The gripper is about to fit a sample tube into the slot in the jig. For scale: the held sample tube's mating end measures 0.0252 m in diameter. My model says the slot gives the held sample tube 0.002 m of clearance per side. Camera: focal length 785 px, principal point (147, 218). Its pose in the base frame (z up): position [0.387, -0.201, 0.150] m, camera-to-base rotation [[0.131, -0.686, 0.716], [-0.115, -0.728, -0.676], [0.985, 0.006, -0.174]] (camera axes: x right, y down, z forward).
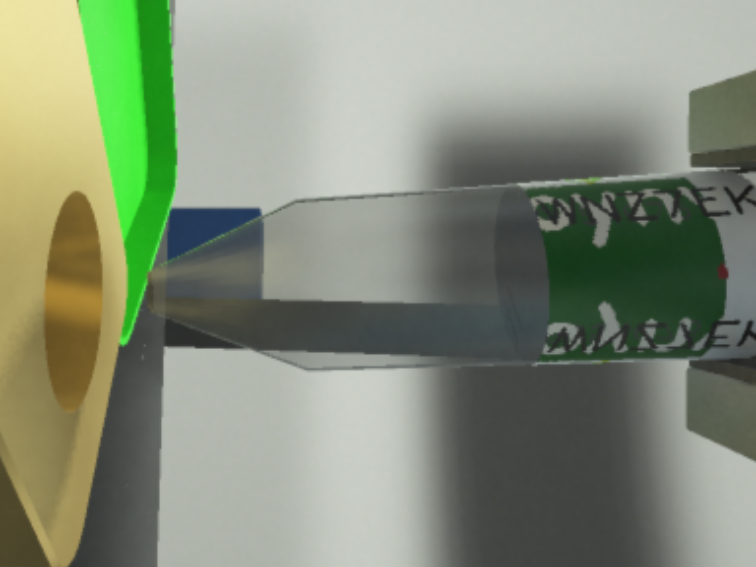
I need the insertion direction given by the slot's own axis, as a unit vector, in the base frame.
[0.00, 0.00, -1.00]

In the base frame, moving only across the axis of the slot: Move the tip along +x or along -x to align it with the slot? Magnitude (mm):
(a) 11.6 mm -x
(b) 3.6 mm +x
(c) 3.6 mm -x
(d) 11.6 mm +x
a

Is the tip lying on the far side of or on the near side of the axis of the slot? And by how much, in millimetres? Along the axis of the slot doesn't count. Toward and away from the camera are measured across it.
Far side, 16.1 mm

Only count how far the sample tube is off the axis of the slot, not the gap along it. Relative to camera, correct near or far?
Near

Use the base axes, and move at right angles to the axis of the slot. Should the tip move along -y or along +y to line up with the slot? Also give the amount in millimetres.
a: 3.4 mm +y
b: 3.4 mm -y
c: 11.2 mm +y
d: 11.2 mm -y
c

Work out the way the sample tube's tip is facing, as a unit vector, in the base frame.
[-0.05, -0.05, -1.00]

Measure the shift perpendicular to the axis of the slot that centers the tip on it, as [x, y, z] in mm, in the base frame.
[-11.6, 11.2, 0.0]

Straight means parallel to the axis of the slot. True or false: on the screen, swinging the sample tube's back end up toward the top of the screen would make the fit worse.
True

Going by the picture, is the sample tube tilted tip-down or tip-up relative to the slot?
tip-down
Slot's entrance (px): (77, 300)
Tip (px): (150, 291)
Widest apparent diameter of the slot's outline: 221 px
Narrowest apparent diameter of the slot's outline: 58 px
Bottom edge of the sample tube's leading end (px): (151, 312)
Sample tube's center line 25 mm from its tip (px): (318, 283)
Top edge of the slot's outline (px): (80, 191)
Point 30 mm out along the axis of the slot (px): (307, 305)
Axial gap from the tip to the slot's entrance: 7.0 mm
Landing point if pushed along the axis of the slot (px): (105, 290)
